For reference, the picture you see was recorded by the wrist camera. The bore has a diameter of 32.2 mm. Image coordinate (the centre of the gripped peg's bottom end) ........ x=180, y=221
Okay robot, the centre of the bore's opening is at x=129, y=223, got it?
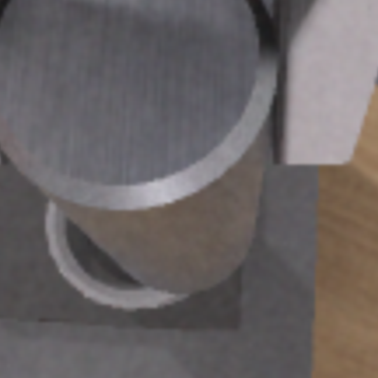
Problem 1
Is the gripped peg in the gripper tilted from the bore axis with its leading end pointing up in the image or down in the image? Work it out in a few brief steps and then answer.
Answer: Leading end at x=180, y=221
50 mm back along its center line: x=161, y=167
If it were straight, that would be at x=158, y=213
The difference has a component of 46.8 px up in the image
At about 6.32 px/mm, that's 46.8 / 6.32 = 7.4 mm
Its tail end leans asin(7.4 / 50) = 9° that way, so its leading end points down in the image
Answer: Down

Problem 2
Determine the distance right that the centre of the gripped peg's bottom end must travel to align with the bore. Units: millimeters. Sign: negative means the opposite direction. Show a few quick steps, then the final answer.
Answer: Leading end at x=180, y=221, bore at x=129, y=223
Gap along the axis ≈ 14.4 mm
Pushed straight in, it lands at x=185, y=222
Its miss has a component of 55.4 px right
Scale that way ≈ 4.28 px/mm
Offset = 55.4 / 4.28 = 12.9 mm
Answer: -12.9
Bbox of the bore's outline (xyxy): [62, 154, 198, 291]
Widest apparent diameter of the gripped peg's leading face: 129 px
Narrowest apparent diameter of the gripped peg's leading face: 126 px
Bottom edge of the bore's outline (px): x=129, y=291
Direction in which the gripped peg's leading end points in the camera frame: [-0.02, 0.32, 0.95]
